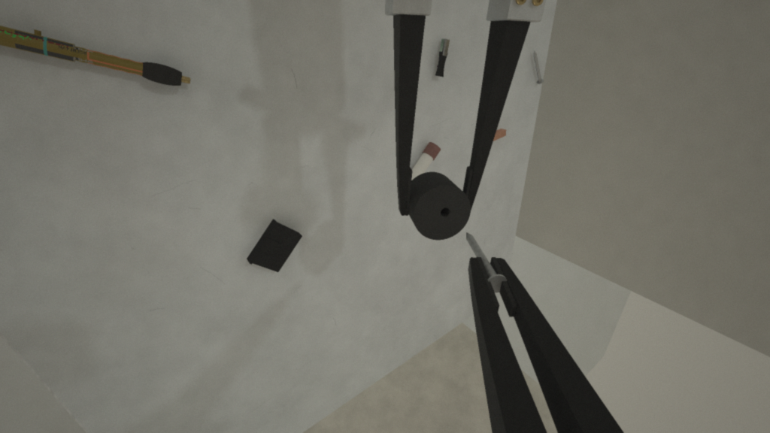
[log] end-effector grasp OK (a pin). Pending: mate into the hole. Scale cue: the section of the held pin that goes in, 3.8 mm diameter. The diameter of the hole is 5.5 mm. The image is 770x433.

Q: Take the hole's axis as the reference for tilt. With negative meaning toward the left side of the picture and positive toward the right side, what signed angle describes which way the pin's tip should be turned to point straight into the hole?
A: -6°
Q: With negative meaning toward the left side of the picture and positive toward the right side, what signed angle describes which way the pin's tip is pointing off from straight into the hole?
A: +6°
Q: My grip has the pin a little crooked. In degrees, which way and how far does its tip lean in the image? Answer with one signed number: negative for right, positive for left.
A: -6°
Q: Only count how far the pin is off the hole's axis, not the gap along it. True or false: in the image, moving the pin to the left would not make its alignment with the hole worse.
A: True
